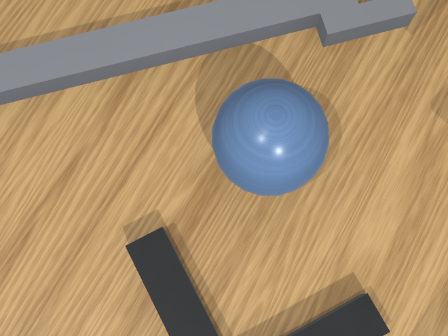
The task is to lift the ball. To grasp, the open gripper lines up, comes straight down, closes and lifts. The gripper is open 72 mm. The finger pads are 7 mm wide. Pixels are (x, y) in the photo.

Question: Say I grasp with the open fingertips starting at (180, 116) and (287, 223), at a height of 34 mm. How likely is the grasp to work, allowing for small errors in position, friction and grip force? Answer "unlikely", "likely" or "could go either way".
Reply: unlikely
